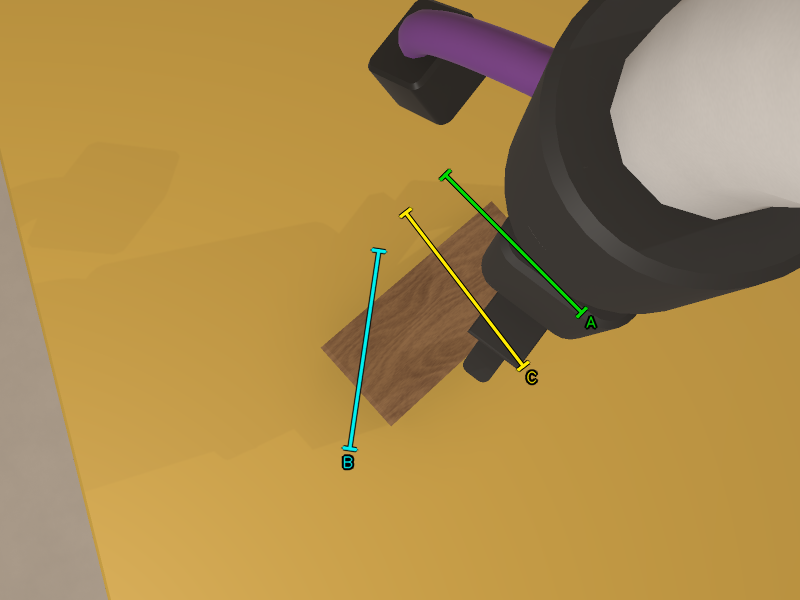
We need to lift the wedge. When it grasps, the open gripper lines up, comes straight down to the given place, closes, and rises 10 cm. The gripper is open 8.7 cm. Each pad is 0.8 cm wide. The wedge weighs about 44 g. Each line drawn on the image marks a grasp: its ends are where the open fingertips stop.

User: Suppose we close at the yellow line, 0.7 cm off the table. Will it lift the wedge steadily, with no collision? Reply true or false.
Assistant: true

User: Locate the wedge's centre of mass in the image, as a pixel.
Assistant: (419, 330)
